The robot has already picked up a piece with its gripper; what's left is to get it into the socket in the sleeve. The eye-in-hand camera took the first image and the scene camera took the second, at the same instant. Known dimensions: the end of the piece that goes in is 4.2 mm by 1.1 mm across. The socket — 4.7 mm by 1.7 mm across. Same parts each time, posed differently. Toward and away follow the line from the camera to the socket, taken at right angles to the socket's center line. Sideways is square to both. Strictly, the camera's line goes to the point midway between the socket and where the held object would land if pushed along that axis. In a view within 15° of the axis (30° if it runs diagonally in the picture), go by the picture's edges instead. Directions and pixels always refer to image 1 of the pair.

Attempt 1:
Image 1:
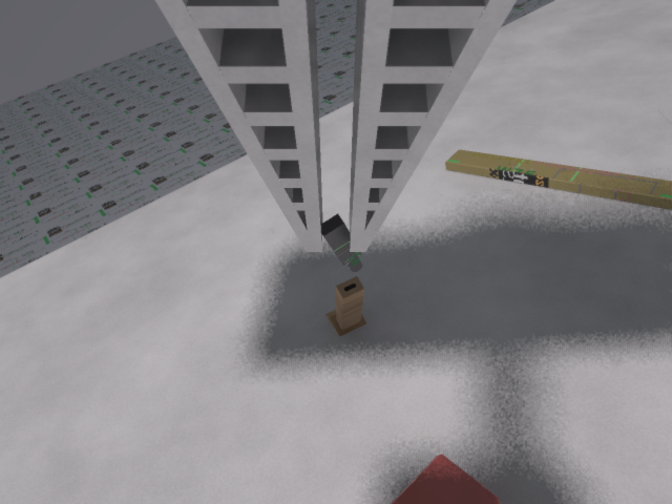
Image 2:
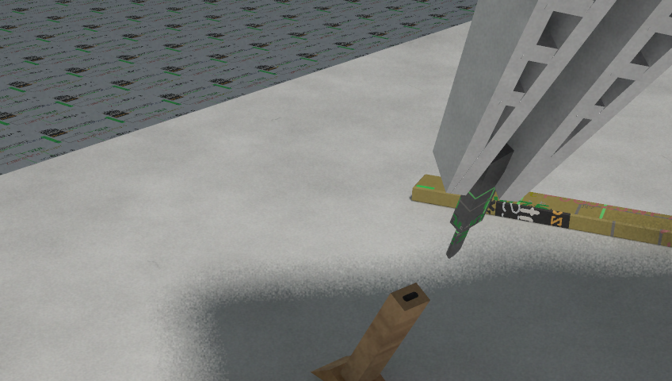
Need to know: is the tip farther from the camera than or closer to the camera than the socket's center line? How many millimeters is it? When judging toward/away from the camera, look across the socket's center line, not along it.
Closer, 1.1 mm
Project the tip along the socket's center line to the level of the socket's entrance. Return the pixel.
(356, 290)

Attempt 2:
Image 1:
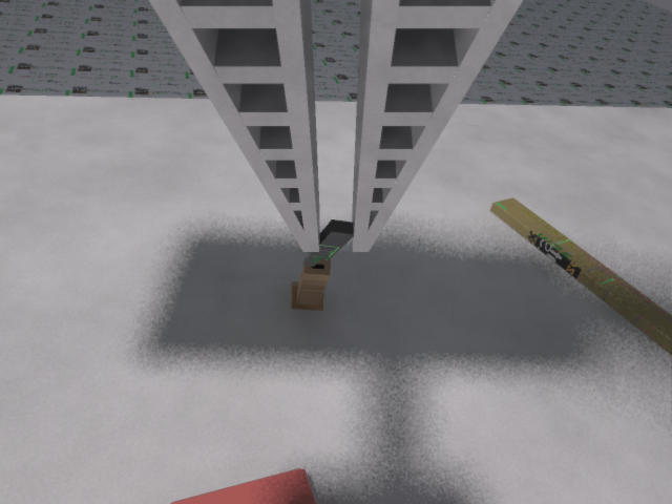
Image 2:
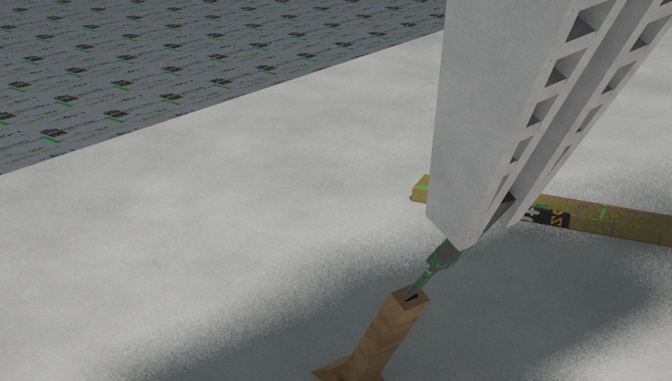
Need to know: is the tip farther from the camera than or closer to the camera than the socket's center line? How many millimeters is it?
Closer, 1.6 mm
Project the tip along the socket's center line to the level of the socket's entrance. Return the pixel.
(306, 268)

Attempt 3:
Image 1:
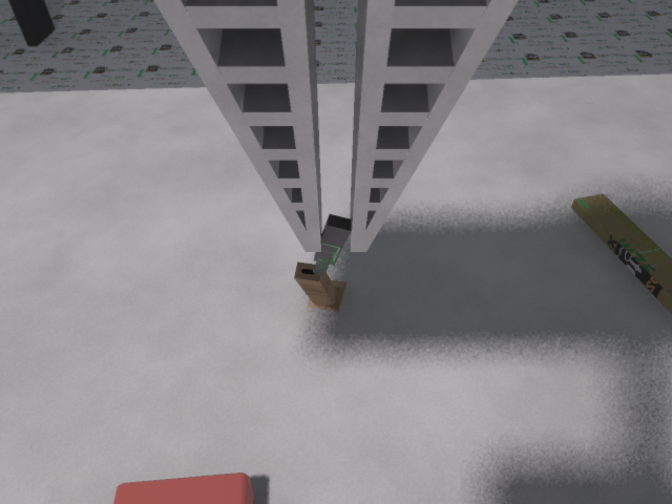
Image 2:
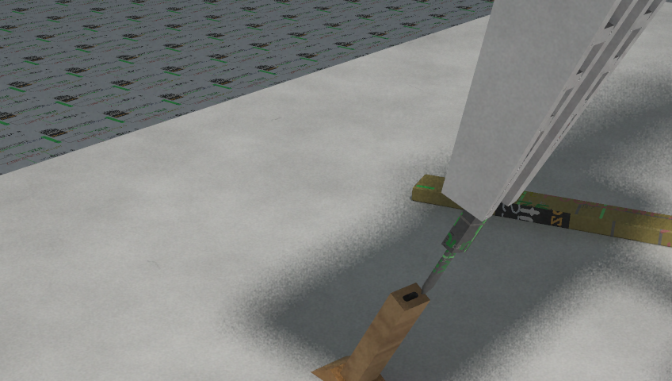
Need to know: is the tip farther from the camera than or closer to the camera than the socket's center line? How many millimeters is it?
Closer, 2.8 mm
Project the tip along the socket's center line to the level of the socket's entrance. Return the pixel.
(318, 275)

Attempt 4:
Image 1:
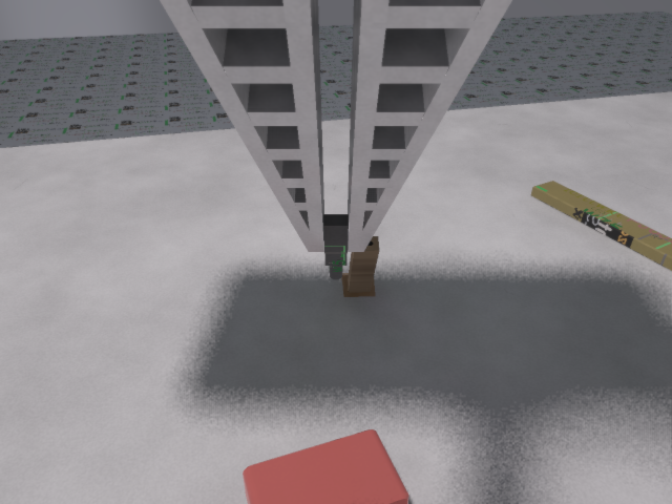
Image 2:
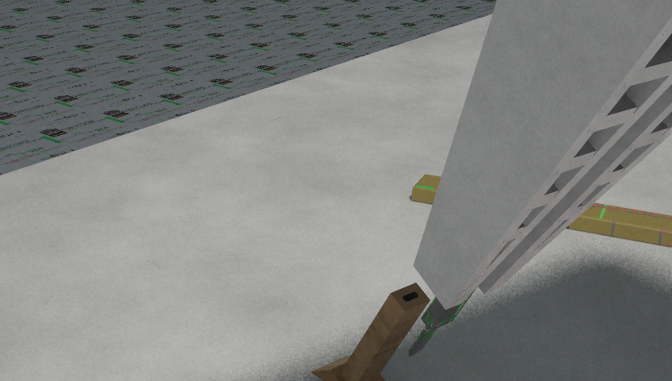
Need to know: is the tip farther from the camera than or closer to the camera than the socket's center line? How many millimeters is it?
Closer, 14.9 mm
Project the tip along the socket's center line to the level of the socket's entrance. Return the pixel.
(335, 279)
